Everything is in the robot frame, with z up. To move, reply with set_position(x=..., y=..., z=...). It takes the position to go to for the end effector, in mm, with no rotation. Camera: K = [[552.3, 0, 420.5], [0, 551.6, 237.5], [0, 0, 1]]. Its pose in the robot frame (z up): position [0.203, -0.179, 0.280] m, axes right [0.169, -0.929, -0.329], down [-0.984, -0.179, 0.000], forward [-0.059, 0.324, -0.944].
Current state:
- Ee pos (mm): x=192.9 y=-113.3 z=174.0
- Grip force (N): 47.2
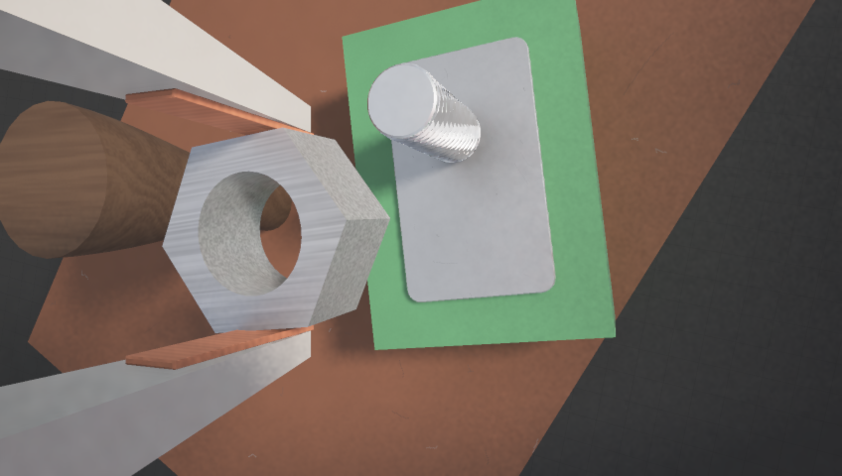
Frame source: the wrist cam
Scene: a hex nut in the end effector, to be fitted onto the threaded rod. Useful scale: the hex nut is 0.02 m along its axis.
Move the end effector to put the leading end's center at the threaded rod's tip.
set_position(x=233.8, y=-112.1, z=128.3)
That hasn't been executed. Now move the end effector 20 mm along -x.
set_position(x=172.9, y=-113.3, z=174.0)
